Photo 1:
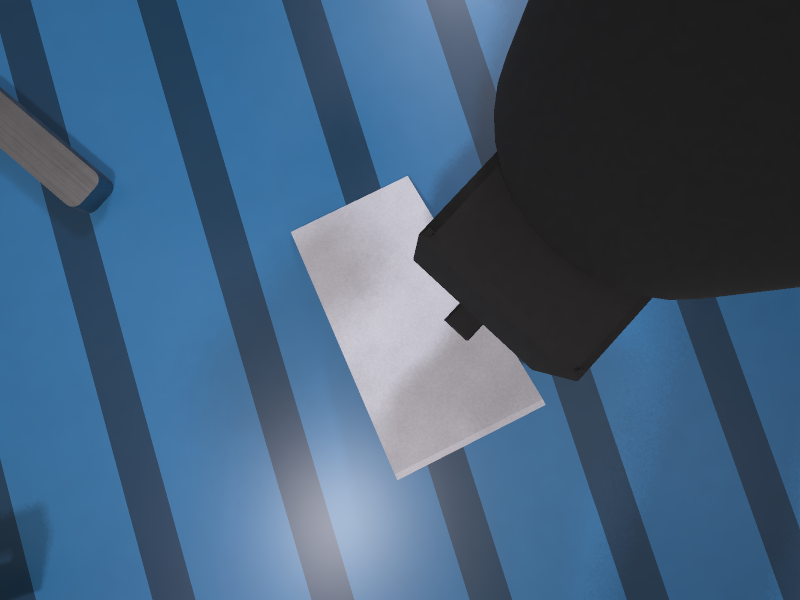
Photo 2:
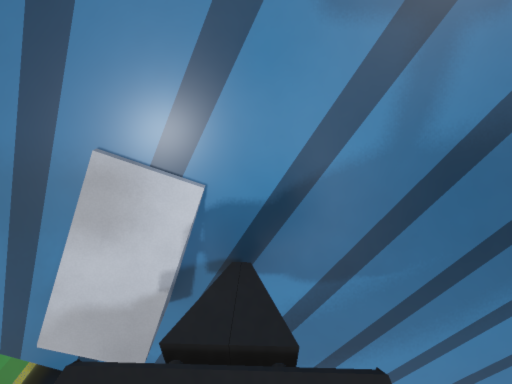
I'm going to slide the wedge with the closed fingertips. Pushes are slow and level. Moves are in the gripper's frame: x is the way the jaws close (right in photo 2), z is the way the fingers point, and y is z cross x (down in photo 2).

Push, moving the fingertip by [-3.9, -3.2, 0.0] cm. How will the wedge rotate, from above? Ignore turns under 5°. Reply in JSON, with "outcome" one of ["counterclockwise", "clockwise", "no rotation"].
{"outcome": "counterclockwise"}

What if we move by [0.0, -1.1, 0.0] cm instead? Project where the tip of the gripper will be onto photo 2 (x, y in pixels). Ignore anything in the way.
[241, 256]

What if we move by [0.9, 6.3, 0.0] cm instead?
[256, 334]
